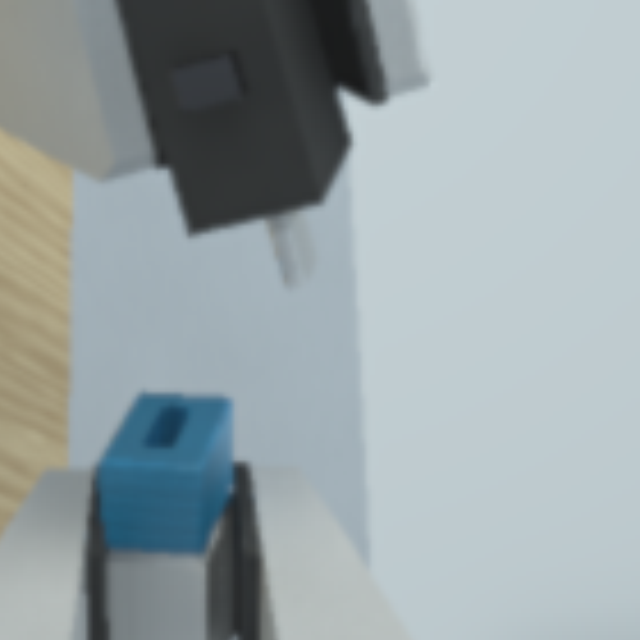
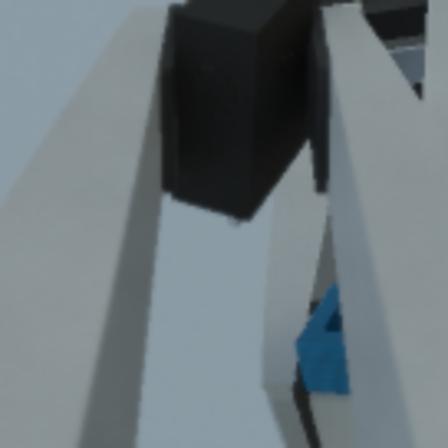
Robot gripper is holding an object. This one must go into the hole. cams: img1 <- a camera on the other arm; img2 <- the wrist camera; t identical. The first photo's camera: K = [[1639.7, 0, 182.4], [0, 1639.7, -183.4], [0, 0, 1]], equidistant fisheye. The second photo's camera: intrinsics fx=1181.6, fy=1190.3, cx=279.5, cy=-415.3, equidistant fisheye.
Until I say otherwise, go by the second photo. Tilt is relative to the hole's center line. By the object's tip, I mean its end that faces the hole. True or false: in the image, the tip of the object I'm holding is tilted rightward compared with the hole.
False
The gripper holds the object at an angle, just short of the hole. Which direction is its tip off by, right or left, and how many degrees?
Left, 12 degrees
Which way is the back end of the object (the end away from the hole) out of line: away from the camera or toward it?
Toward it
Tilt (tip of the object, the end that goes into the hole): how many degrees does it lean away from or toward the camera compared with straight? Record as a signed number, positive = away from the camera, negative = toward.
10°
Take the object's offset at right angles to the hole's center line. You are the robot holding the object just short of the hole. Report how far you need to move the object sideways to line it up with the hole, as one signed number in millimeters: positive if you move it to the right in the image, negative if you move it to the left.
+10.3 mm
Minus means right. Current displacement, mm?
10.3 mm
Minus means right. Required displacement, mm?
-10.3 mm
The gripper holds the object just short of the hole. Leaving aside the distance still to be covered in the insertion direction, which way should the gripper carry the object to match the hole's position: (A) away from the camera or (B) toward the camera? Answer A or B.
B
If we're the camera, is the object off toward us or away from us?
away from us
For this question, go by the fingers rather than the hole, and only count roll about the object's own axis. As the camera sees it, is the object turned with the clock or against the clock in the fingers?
with
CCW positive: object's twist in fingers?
-23°
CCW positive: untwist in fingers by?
+23°
